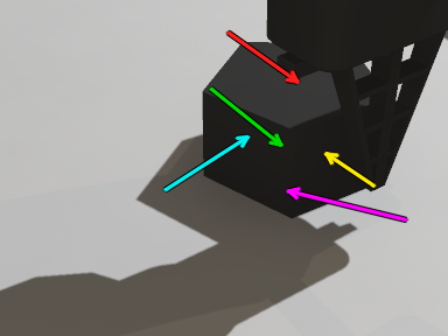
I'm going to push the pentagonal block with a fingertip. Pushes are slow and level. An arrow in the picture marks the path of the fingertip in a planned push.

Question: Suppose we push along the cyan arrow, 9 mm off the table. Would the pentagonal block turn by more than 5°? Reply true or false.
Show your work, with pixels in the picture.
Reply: The push goes from (165, 189) to (247, 137).
In the picture, it goes mostly right.
The center of mass is at (293, 122). Projected to the push's height, it's at (292, 145).
The push's line passes above the center of mass.
Pushing right, above the center of mass, turns it clockwise.
Answer: true
